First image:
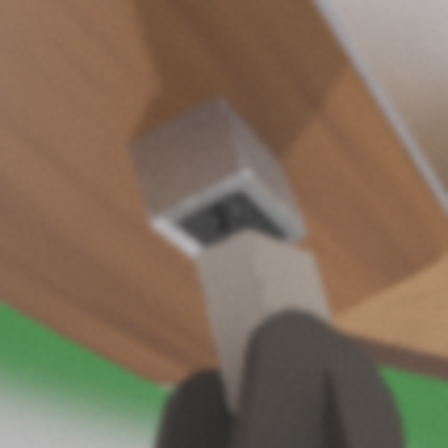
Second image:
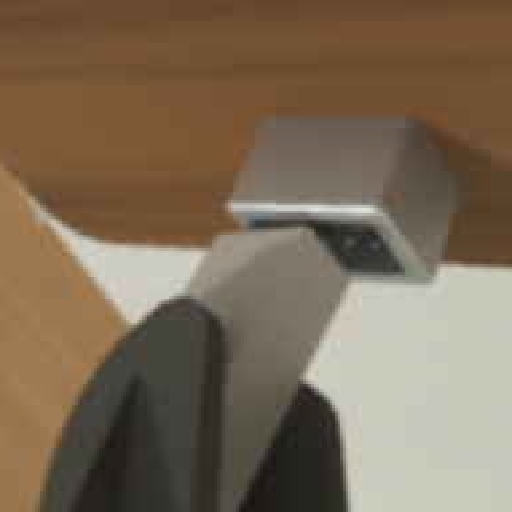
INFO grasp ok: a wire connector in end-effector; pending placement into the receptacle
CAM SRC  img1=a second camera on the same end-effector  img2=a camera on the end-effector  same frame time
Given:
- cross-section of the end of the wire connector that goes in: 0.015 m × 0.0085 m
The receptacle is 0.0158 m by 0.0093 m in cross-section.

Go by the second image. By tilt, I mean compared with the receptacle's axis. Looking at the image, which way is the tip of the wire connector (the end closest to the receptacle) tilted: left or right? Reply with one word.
right
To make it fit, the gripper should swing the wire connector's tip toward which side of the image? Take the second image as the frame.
Left
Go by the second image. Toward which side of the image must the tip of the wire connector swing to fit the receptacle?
Left
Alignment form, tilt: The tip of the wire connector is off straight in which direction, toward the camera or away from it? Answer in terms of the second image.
The tip is off straight by 3° away from the camera.
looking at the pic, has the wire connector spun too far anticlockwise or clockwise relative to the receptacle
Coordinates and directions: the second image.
anticlockwise
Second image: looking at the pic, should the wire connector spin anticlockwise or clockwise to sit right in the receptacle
clockwise
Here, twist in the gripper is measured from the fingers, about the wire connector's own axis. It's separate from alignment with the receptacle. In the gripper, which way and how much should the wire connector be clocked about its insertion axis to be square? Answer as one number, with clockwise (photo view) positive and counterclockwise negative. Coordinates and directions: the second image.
-8°
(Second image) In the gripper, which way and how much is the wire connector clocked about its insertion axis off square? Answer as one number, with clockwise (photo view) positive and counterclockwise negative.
8°
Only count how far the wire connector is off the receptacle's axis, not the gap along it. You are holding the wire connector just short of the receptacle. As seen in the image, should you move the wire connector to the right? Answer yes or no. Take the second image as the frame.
Yes
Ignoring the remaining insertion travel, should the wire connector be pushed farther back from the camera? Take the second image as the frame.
No.
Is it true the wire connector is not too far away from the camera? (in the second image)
No
